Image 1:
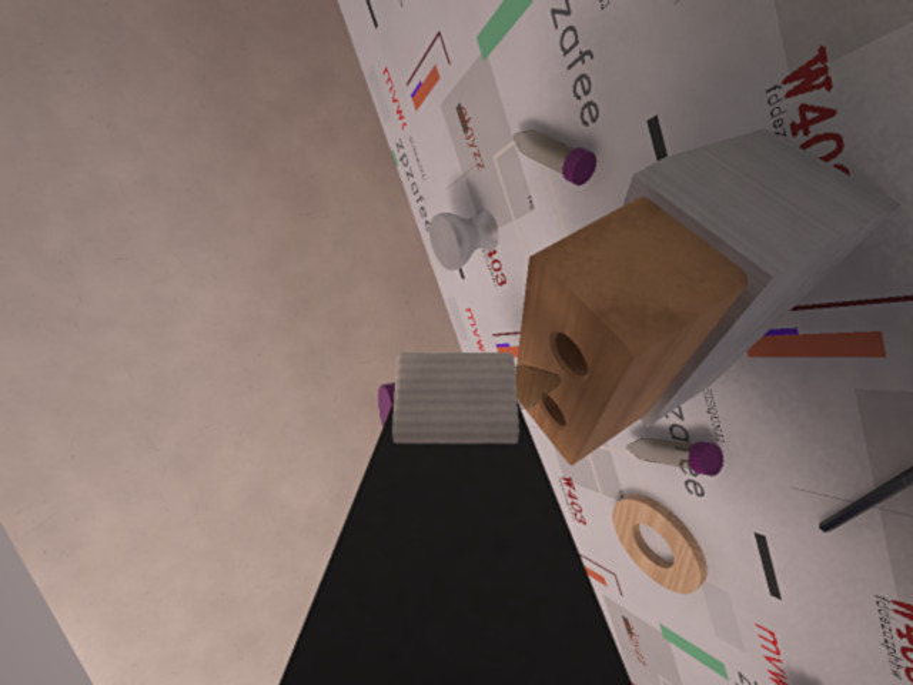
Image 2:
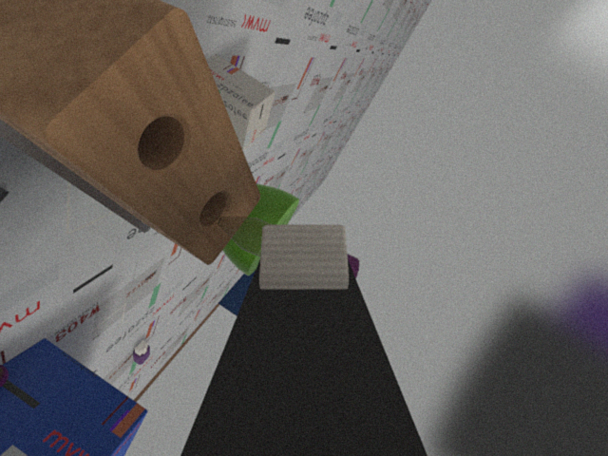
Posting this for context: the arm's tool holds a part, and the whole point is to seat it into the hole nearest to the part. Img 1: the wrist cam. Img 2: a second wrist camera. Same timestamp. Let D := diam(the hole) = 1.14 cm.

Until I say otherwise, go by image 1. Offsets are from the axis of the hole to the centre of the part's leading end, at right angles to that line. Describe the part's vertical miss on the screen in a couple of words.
Too far down

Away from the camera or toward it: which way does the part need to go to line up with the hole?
toward

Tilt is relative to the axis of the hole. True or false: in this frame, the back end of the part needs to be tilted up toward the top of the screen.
False

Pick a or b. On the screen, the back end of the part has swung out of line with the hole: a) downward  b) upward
b

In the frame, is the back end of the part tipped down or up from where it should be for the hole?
up

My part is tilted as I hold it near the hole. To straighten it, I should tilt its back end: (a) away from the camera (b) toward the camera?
a
